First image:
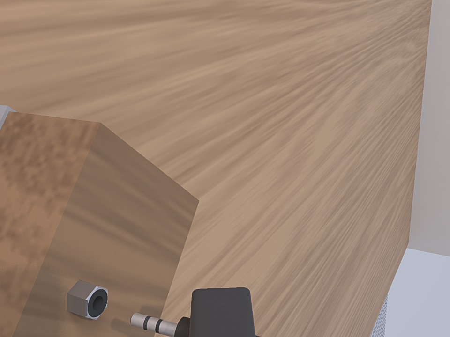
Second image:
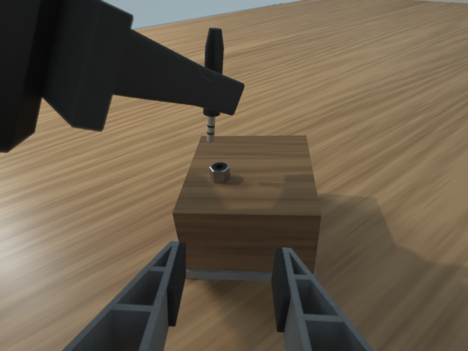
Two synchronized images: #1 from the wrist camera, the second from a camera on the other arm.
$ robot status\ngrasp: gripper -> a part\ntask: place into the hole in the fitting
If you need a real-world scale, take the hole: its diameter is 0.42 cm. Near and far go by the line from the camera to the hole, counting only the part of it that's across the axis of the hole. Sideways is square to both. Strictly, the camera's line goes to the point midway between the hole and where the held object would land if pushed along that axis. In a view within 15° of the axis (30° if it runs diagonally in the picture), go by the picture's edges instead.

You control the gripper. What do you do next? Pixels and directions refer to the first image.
Tilt the part's back end 3° toward the bottom of the picture and 8° nearer to the camera, pivoting on its leading end. Shift the part 1 mm toward the top of the picture and 3 mm further from the camera. Then push it straight in.
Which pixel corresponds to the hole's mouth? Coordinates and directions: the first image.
(97, 303)
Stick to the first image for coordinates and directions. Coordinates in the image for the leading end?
(132, 318)
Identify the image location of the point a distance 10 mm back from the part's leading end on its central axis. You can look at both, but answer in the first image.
(166, 328)
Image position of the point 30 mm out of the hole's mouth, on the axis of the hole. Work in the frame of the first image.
(187, 333)
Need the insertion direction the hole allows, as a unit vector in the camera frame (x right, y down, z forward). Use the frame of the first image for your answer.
[-0.87, -0.14, 0.47]
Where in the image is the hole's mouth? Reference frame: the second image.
(219, 166)
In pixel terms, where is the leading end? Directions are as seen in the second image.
(210, 141)
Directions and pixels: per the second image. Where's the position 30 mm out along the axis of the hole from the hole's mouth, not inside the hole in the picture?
(213, 110)
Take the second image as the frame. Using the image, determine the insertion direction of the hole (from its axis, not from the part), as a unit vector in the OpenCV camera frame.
[0.05, 0.82, 0.57]
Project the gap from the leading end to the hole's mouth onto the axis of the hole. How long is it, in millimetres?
15 mm
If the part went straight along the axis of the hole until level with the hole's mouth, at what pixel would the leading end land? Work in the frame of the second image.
(213, 167)
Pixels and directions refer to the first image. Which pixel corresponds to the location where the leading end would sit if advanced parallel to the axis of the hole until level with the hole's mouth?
(90, 304)
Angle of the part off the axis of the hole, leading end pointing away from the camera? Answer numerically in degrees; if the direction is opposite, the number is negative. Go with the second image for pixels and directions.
-1
